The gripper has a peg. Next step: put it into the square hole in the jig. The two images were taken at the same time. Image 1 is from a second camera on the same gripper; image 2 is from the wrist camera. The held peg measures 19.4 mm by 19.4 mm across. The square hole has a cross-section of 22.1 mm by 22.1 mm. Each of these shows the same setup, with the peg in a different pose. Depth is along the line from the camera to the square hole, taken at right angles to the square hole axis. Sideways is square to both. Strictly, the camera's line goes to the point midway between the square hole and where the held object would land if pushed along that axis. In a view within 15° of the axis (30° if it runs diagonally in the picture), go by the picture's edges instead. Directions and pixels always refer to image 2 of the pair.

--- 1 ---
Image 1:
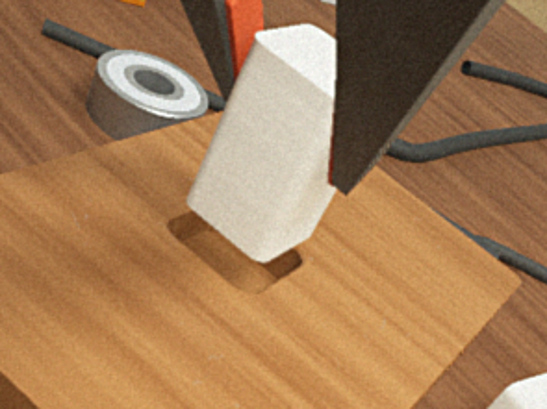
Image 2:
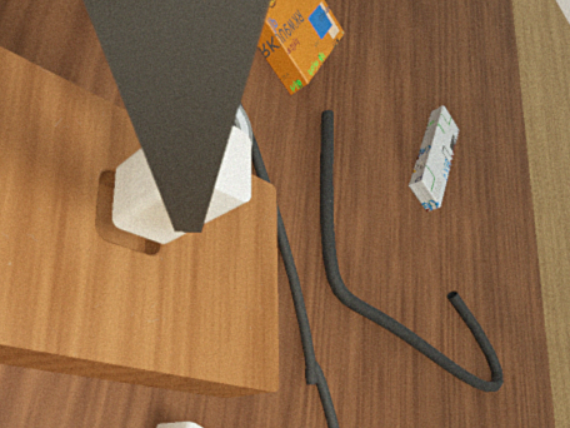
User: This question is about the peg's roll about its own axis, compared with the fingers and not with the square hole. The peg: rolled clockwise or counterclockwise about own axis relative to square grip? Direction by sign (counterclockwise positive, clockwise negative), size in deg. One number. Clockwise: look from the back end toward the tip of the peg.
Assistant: 0
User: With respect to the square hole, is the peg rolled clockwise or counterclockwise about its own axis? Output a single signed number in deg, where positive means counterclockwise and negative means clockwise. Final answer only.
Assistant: 0

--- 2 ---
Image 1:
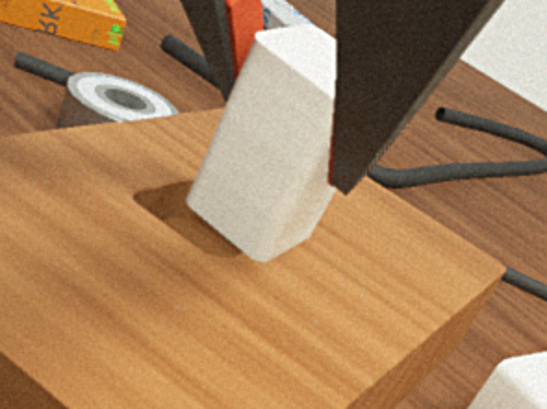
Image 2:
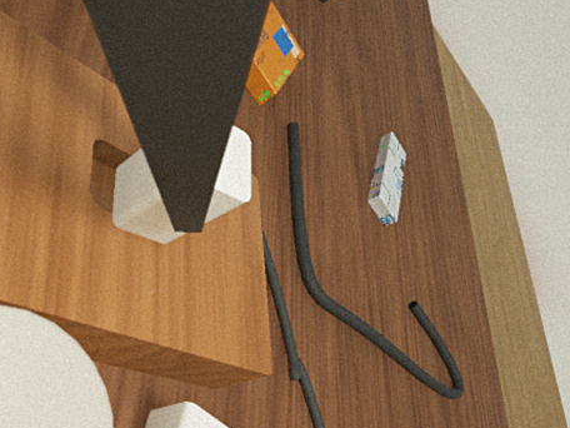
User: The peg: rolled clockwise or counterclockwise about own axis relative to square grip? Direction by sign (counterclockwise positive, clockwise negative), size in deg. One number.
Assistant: 0
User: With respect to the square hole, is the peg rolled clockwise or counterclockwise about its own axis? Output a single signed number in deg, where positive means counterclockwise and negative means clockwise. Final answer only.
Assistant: 1

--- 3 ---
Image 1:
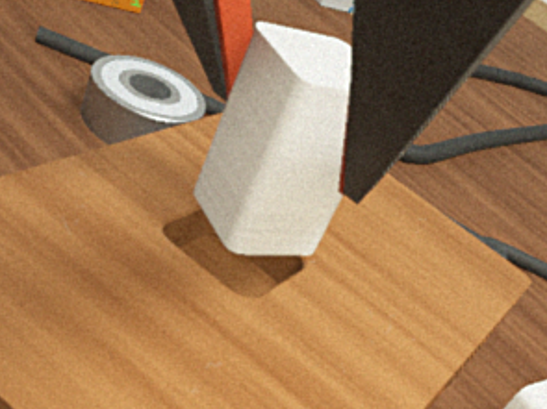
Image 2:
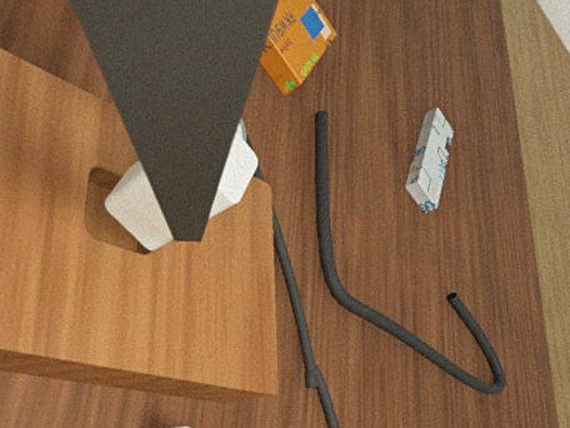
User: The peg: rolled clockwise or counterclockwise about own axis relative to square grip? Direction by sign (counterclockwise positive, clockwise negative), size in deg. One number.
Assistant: -28
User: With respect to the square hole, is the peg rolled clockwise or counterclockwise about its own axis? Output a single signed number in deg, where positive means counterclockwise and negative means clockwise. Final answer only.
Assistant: -28

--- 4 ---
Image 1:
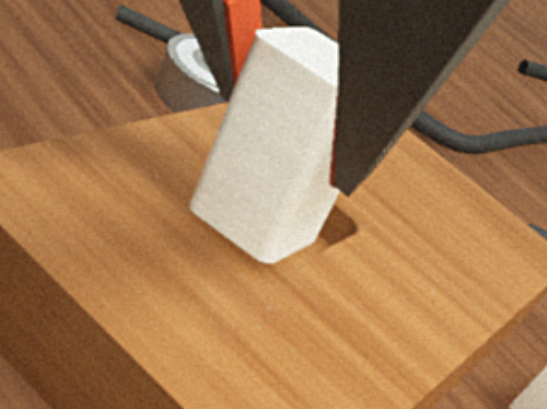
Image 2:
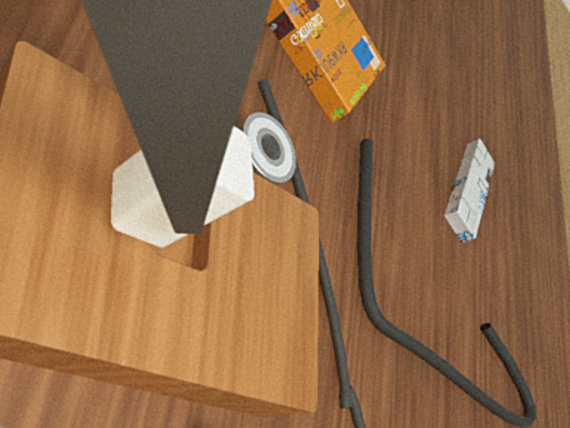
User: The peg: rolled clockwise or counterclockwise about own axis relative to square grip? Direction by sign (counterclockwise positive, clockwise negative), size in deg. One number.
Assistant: 0
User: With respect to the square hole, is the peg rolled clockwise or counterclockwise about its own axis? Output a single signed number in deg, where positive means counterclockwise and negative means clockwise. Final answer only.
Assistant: 4

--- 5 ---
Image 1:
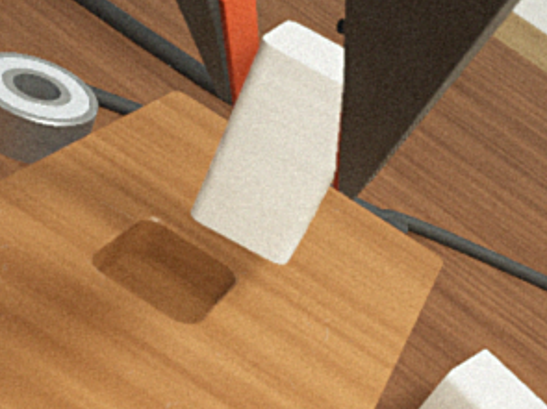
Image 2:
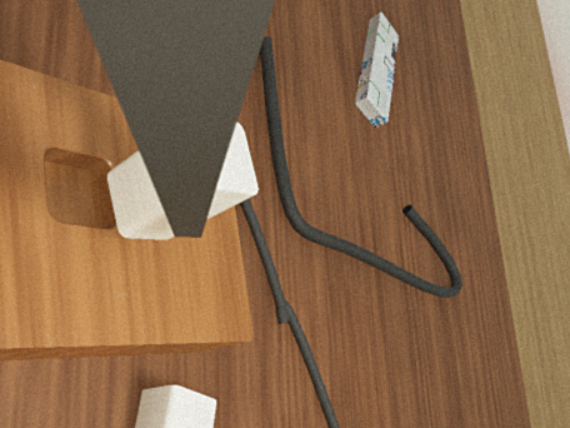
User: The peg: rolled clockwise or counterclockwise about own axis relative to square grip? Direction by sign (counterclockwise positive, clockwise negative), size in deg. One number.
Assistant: 17
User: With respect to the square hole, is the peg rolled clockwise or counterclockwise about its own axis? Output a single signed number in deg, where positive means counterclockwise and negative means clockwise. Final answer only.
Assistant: 6
